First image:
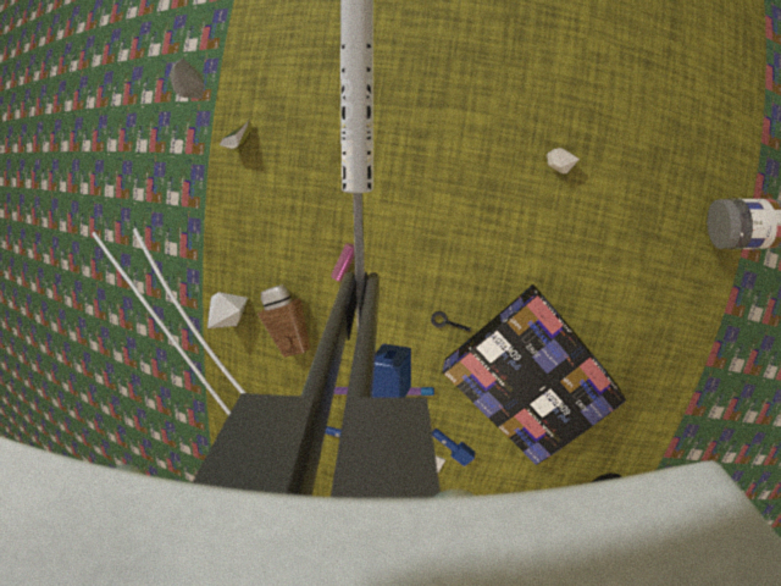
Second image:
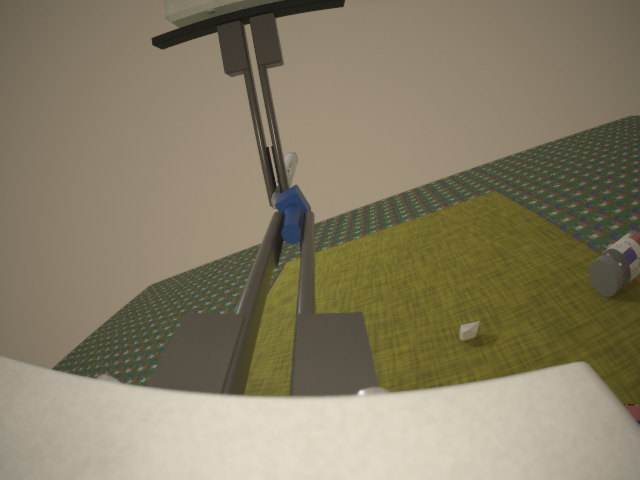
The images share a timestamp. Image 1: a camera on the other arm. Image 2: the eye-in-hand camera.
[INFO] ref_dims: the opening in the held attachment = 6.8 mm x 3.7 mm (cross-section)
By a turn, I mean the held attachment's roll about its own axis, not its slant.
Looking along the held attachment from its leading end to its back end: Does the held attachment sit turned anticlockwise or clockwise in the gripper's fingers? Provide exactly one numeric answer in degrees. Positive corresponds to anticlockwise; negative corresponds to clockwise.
-28

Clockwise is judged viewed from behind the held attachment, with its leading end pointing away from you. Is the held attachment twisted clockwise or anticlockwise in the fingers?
anticlockwise
